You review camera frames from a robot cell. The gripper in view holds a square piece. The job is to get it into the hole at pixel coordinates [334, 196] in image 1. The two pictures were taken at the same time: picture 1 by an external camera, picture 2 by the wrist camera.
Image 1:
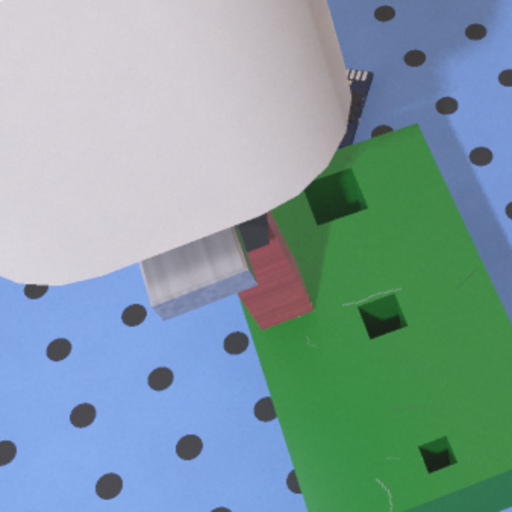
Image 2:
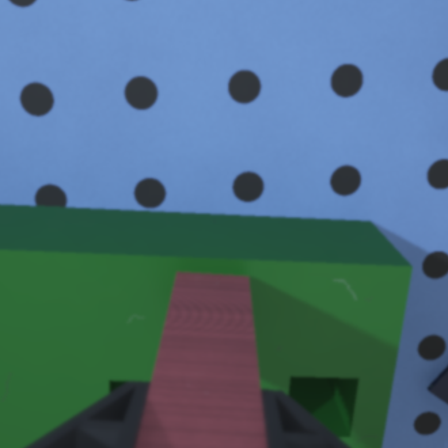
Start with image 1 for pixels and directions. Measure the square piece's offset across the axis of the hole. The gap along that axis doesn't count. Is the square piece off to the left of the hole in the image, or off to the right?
It's off to the left.
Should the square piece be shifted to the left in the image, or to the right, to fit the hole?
It should be shifted to the right.
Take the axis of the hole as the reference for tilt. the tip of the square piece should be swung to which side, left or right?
left
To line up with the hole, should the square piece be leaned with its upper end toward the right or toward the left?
Its upper end should be leaned toward the right.
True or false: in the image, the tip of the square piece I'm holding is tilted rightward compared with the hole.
True
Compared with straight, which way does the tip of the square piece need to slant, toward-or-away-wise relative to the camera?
Toward the camera
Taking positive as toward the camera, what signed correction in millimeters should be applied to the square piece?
-25.2 mm
